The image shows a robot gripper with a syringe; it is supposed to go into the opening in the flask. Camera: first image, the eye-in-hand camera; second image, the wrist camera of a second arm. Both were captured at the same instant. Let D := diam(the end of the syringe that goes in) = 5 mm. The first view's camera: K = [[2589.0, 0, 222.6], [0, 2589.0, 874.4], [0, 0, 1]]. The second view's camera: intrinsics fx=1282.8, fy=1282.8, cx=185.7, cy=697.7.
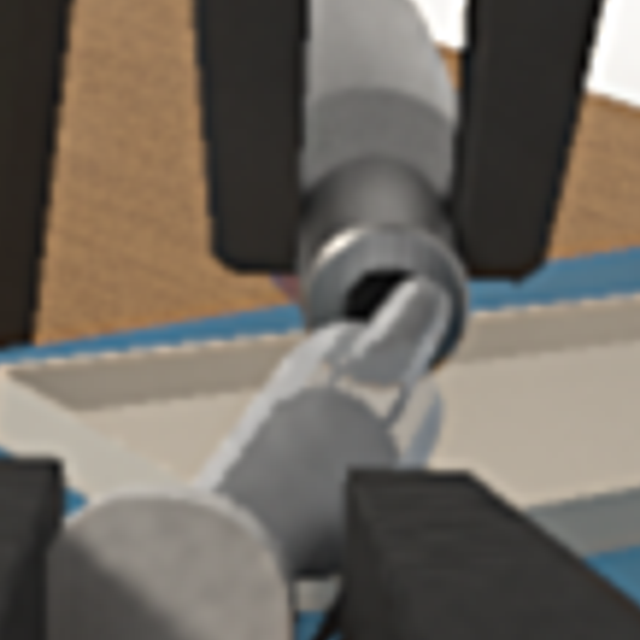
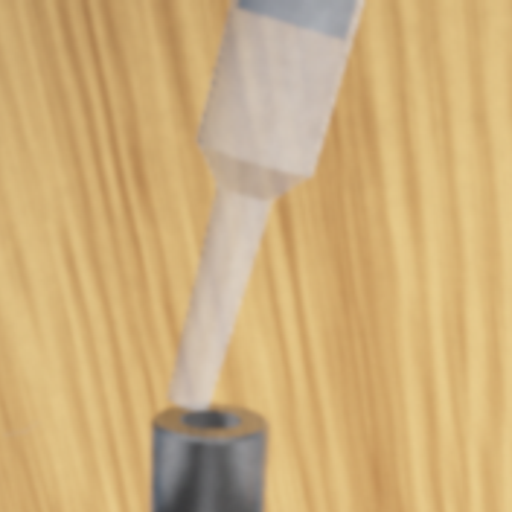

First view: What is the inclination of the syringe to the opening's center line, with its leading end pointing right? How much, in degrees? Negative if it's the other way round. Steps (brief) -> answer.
Leading end at [421, 308]
50 mm back along its center line: [251, 575]
If it were straight, that would be at [484, 582]
The difference has a component of 227.2 px left
At about 19.85 px/mm, that's 227.2 / 19.85 = 11.4 mm
Its back end leans asin(11.4 / 50) = 13° that way, so its leading end points right
So: 13
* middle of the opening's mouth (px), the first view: [385, 309]
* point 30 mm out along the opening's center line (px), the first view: [412, 452]
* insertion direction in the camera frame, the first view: [0.00, -0.47, 0.88]
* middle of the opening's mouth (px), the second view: [210, 419]
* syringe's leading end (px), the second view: [187, 402]
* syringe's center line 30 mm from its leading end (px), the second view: [281, 60]
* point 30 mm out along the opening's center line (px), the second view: [223, 71]
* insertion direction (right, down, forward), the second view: [-0.03, 0.87, 0.50]
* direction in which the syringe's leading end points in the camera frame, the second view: [-0.26, 0.84, 0.48]
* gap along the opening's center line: 1.8 mm
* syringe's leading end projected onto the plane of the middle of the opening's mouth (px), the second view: [187, 421]
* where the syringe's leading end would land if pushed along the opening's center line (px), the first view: [419, 301]
